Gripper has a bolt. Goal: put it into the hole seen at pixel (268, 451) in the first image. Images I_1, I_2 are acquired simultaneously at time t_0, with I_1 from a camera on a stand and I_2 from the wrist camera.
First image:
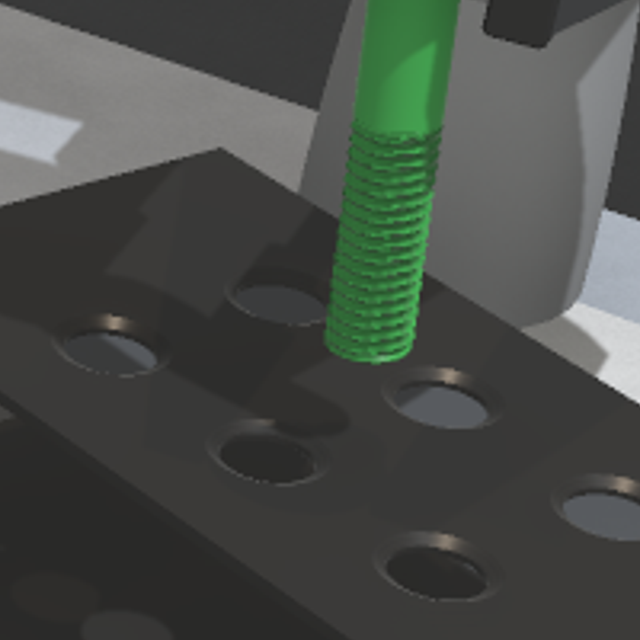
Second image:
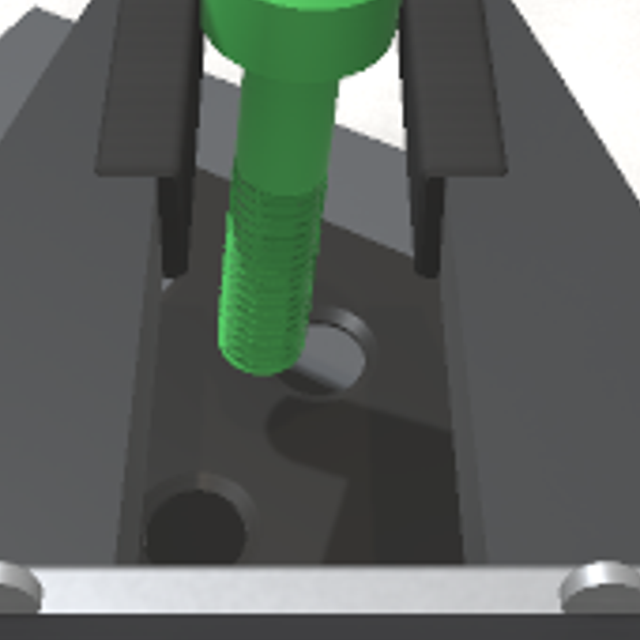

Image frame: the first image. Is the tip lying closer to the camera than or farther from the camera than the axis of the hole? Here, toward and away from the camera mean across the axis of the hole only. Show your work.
The first image: tip at (367, 345), hole at (268, 451)
The second image: tip at (260, 341), hole at (318, 352)
Let g be the gap along the axis, d the offset away from the first image's camera, and s the offset to the right in the first image
s ≈ 8.1 mm
In the first image it looks 13.8 mm out along the axis: 0.87 g + 0.49 d = 13.8
In the second image it looks 1.1 mm out along the axis: 0.64 g - 0.75 d - 0.16 s = 1.1
Solving: g = 11.9 mm, d = 7.0 mm
Answer: Farther

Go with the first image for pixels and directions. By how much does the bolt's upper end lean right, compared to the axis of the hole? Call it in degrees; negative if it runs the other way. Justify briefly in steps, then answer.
Tip at (367, 345)
30 mm back along its center line: (400, 99)
If it were straight, that would be at (424, 105)
The difference has a component of 24.4 px left
At about 9.37 px/mm, that's 24.4 / 9.37 = 2.6 mm
Its upper end leans asin(2.6 / 30) = 5° that way, so its tip points right
Answer: -5

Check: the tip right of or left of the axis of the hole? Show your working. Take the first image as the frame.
Tip at (367, 345), hole at (268, 451)
Gap along the axis ≈ 12.0 mm
Pushed straight in, it lands at (346, 436)
Its miss has a component of 72.3 px right
Scale that way ≈ 8.91 px/mm
Offset = 72.3 / 8.91 = 8.1 mm
Answer: Right

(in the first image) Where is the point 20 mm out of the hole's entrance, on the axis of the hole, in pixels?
(303, 297)

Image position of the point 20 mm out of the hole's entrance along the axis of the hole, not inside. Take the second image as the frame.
(319, 235)

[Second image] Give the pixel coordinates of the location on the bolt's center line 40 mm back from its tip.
(291, 71)

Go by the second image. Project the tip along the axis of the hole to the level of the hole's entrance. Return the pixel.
(262, 410)
